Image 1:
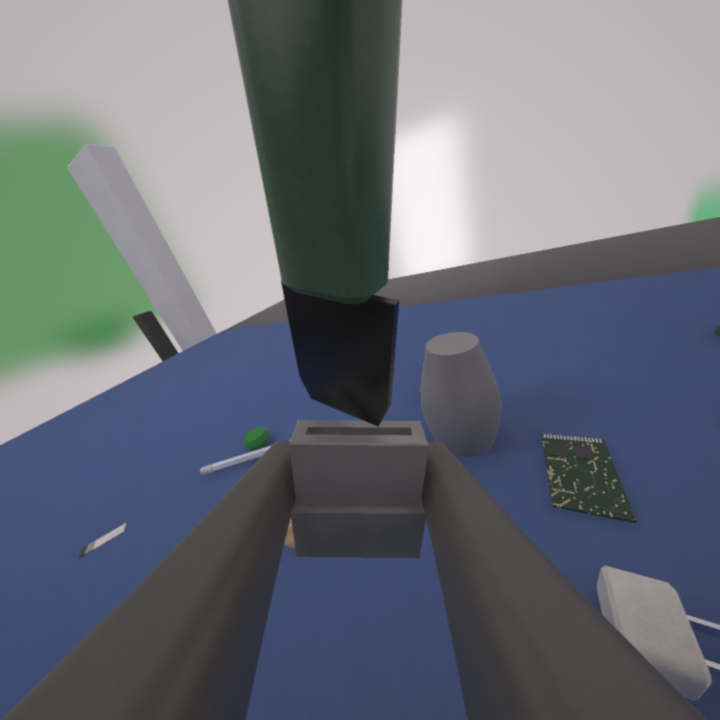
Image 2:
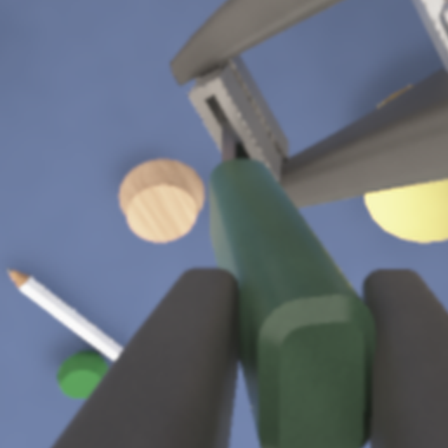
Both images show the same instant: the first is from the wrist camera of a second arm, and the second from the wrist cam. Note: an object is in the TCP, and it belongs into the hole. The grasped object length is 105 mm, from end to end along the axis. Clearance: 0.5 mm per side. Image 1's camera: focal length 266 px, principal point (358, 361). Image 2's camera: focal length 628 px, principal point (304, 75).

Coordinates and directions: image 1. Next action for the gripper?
Swing the object's back end 13 degrees further from the camera, pivoting on its tip. Twist it 29 degrees anticlockwise, as seen from its back end. Shift the object 4.0 mm to the right and 5.5 mm nearer to the camera. Then guide it straight in.
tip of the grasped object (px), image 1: (343, 410)
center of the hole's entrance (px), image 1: (359, 431)
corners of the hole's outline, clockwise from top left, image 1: (307, 426), (410, 427), (412, 435), (305, 434)
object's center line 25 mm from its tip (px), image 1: (338, 331)
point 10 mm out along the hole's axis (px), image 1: (359, 397)
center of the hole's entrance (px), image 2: (234, 139)
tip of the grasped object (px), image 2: (223, 165)
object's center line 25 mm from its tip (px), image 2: (234, 190)
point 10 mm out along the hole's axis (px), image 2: (230, 151)
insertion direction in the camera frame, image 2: [-0.01, -0.19, 0.98]
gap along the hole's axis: 2.6 mm
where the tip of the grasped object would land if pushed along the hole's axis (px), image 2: (224, 161)
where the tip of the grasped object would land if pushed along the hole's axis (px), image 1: (343, 418)

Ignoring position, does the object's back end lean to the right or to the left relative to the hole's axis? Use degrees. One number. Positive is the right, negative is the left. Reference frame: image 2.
10

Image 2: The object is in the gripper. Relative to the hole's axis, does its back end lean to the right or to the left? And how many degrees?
10 degrees right
